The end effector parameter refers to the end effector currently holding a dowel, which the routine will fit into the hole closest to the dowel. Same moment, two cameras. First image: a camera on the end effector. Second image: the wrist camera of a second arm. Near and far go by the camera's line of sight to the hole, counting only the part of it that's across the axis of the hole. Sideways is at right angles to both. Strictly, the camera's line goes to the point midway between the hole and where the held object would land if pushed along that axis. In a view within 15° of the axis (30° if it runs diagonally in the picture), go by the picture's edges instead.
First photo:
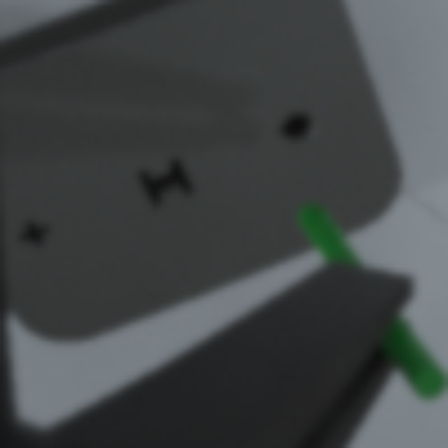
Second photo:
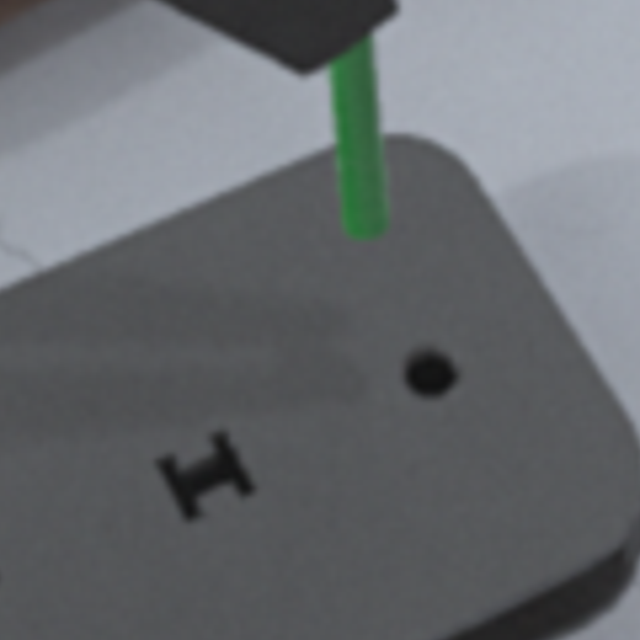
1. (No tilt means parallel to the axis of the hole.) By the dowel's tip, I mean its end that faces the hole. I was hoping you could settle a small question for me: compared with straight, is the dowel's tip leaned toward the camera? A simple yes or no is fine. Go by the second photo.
Yes

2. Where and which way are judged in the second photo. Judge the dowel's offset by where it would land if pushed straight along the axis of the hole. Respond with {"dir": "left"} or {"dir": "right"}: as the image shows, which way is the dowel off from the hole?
{"dir": "left"}

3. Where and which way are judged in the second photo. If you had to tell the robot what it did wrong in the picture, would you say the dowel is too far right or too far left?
I'd say it's too far left.
